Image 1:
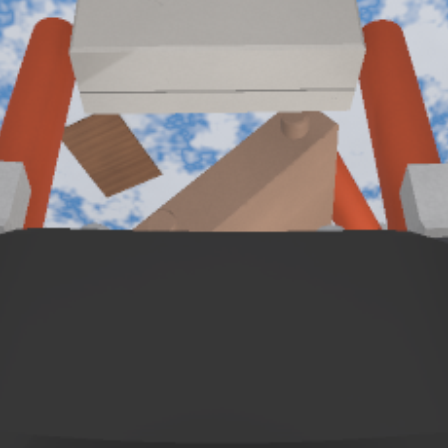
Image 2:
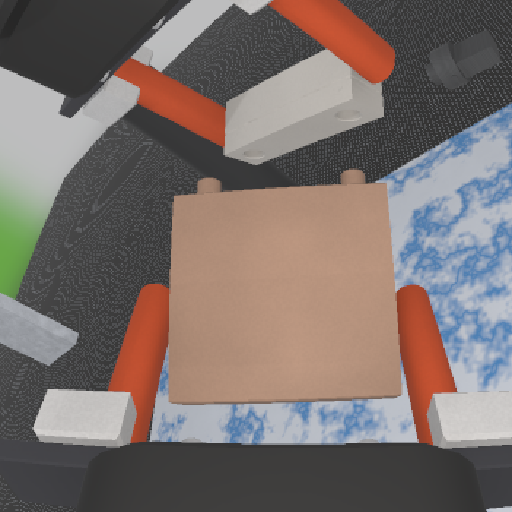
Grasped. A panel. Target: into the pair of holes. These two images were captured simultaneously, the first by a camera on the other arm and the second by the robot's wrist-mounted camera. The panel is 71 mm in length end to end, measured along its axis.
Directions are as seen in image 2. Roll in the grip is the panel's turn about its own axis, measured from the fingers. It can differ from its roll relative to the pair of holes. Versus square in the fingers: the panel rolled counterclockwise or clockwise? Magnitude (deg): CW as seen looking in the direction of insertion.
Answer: Counterclockwise, 5°

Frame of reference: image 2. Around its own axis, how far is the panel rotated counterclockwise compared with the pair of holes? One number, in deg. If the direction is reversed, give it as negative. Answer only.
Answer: -41

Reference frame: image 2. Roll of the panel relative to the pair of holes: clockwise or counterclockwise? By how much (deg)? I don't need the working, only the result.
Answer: Clockwise, 41°

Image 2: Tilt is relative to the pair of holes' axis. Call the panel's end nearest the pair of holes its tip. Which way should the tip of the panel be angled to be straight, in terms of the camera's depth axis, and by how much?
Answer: Toward the camera, 7°

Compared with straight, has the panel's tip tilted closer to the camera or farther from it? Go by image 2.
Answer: Farther from the camera.

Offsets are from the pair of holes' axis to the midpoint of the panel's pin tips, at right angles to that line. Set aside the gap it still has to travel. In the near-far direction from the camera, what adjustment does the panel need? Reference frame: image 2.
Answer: Move it farther from the camera.

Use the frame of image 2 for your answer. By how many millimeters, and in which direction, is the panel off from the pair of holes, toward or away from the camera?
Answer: 10.4 mm toward the camera

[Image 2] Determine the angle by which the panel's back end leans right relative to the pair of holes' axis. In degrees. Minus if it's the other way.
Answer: 1

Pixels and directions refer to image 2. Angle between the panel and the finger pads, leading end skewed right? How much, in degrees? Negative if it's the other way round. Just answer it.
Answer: -2

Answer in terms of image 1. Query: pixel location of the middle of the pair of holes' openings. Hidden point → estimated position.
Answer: (217, 84)

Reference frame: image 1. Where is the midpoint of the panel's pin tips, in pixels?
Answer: (230, 165)

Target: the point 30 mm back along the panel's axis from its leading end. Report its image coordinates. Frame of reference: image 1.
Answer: (239, 221)

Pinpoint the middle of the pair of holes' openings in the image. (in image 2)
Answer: (297, 136)

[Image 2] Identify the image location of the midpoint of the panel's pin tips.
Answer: (280, 176)

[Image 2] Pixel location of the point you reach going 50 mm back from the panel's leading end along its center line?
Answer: (283, 329)

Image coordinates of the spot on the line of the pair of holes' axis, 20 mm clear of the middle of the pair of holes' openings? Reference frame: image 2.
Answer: (297, 189)

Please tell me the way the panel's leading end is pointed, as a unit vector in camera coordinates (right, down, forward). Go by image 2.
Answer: [-0.03, -0.98, 0.20]

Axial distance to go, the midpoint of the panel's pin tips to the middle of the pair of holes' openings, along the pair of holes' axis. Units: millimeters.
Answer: 19.3 mm

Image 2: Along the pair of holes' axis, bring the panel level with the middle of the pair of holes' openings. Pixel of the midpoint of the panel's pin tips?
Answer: (280, 123)

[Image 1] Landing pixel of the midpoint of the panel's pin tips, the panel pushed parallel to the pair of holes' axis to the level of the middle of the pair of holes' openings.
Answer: (232, 124)

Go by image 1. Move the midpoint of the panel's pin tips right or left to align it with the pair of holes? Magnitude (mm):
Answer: Left, 3.7 mm
